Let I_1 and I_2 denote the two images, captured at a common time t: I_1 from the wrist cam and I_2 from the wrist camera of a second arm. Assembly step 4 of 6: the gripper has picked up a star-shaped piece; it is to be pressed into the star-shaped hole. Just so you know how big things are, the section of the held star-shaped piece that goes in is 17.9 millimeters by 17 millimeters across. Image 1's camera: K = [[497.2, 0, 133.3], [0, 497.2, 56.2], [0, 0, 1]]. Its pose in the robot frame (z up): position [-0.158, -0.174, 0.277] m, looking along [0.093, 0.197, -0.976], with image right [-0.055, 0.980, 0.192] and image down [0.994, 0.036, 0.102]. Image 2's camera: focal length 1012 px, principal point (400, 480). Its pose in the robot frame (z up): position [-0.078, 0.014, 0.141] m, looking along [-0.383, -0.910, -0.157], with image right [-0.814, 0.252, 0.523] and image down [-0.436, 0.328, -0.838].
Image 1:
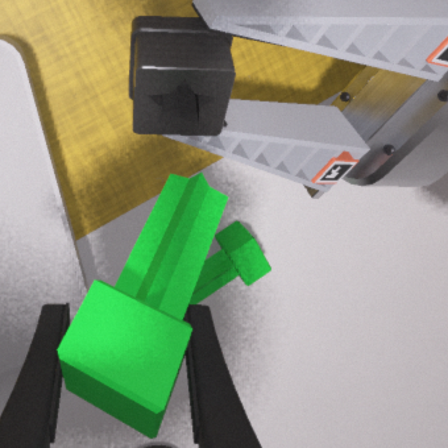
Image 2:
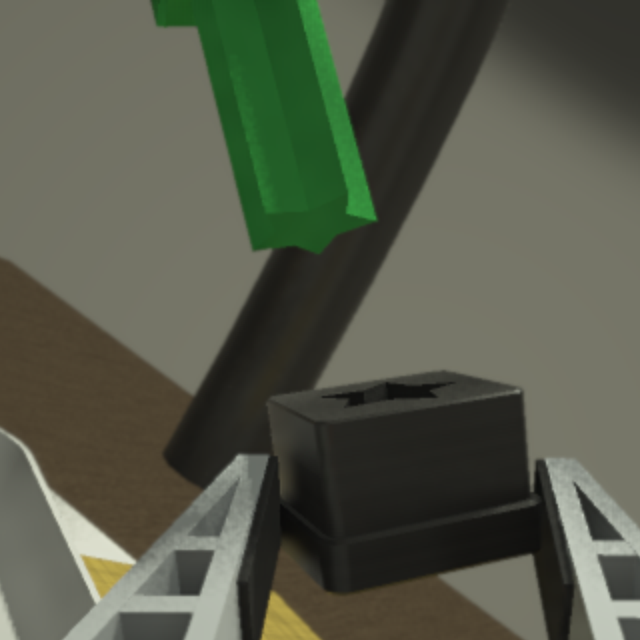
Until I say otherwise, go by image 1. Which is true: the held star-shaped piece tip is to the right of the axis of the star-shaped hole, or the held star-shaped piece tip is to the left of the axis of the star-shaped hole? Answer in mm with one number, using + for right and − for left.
2
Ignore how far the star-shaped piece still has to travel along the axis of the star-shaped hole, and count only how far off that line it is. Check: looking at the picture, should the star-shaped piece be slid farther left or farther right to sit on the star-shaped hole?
Farther left
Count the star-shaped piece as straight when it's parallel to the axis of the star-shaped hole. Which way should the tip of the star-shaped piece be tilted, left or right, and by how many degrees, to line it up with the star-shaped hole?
Left, 25 degrees
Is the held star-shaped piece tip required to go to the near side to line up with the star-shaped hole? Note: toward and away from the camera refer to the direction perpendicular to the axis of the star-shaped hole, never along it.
yes
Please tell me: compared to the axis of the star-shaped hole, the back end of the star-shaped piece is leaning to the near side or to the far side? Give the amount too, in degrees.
near side, 4°
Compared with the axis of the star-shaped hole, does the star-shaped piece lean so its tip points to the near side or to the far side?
far side
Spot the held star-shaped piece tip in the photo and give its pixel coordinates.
(197, 190)
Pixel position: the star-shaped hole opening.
(181, 104)
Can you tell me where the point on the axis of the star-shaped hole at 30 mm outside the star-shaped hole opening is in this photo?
(188, 186)
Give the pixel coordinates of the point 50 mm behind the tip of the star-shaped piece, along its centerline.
(122, 363)
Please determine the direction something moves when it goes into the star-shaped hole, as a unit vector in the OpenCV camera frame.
[0.00, -0.67, 0.74]
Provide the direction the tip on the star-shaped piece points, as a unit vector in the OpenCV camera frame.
[0.43, -0.60, 0.68]
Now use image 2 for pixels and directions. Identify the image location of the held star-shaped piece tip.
(312, 227)
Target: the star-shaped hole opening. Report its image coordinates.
(388, 392)
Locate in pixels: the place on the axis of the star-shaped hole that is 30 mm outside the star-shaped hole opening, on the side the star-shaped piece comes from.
(366, 185)
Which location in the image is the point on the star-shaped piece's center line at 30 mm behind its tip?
(262, 34)
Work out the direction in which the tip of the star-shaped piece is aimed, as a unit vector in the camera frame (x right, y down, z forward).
[0.25, 0.95, -0.17]
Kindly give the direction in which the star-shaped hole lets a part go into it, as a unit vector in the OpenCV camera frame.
[0.10, 0.97, 0.24]
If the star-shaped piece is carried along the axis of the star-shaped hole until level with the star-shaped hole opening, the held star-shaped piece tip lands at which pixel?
(333, 406)
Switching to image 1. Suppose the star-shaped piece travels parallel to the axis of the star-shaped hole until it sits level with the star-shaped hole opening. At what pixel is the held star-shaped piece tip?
(190, 125)
